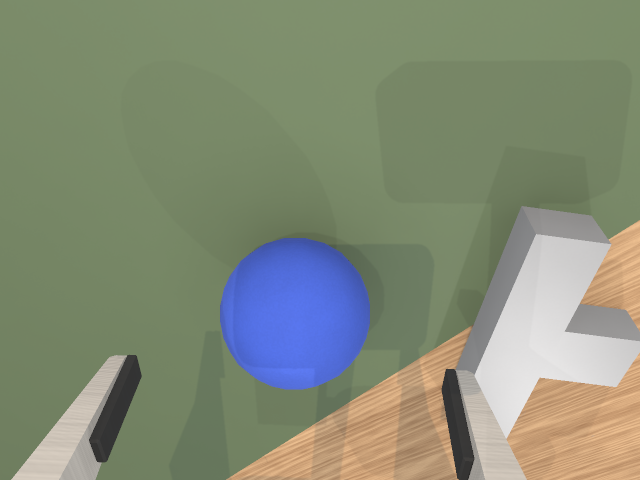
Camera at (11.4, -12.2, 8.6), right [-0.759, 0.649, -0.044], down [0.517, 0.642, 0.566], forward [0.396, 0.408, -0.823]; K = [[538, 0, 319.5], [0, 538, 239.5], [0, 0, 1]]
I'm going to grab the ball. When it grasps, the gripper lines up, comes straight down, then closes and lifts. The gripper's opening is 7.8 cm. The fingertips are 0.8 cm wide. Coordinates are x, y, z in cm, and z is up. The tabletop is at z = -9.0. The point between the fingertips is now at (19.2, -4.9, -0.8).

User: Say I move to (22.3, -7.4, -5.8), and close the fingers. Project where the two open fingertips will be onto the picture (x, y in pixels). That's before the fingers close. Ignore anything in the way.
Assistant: (74, 251) and (303, 260)

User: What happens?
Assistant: A finger hits the ball on the way in.
